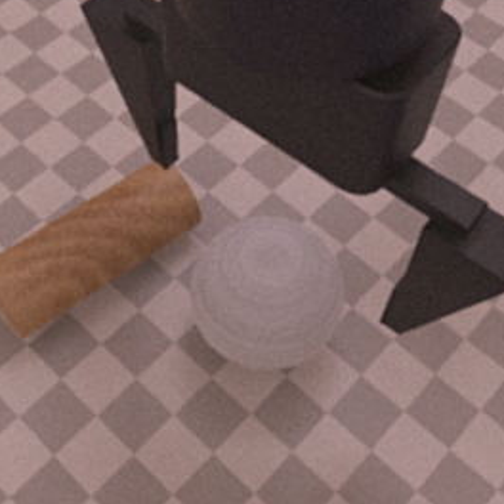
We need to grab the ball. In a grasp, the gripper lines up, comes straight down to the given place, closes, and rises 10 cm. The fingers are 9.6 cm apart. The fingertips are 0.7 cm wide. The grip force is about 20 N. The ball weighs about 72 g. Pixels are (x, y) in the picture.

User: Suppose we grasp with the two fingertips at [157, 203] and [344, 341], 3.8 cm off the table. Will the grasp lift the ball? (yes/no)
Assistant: yes
